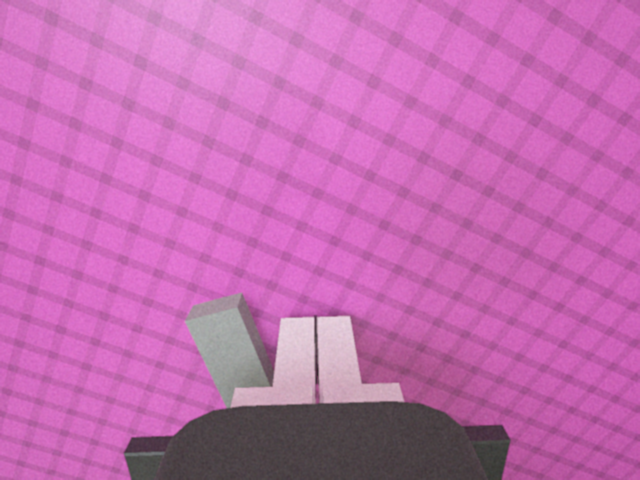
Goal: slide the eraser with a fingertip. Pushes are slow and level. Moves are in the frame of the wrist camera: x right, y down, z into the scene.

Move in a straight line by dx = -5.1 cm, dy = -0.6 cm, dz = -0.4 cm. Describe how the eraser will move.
It slides, and turns counterclockwise by about 50° (seen from above).

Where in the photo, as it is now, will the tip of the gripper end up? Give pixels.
(194, 317)

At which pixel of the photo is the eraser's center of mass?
(237, 359)

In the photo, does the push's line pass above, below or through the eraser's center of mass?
Above it

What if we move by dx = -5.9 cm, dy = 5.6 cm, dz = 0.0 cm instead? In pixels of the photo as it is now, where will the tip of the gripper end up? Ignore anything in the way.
(177, 460)

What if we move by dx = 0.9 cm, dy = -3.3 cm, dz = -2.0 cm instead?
(340, 251)

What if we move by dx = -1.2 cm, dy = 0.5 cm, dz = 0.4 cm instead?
(289, 336)
